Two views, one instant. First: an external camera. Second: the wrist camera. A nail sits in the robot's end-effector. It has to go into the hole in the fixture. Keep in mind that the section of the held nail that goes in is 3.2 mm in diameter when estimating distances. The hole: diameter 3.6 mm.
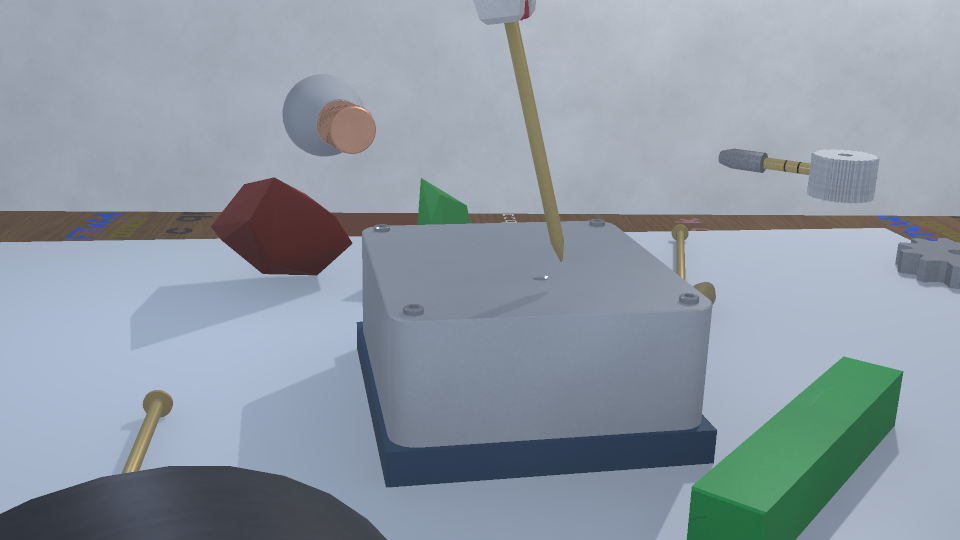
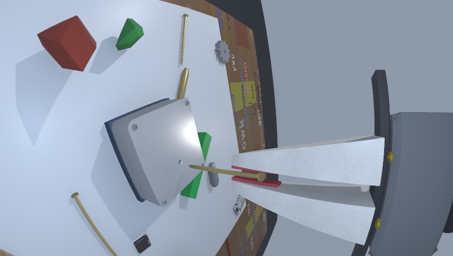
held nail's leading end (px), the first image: (561, 261)
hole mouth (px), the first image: (540, 277)
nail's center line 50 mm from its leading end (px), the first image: (516, 45)
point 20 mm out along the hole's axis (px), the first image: (543, 195)
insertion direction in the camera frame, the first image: [-0.02, 0.96, 0.29]
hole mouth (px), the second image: (180, 161)
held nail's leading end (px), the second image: (188, 165)
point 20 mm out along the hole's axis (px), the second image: (197, 164)
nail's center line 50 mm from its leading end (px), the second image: (228, 172)
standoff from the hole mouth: 6 mm
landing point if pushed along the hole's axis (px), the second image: (184, 165)
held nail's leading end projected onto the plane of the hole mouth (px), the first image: (560, 284)
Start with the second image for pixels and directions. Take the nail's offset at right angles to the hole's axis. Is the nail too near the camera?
No
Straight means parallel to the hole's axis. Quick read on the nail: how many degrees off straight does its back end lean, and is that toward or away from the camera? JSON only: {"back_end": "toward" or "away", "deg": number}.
{"back_end": "toward", "deg": 15}
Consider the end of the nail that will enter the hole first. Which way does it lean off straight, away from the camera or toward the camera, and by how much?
Away from the camera, 15°
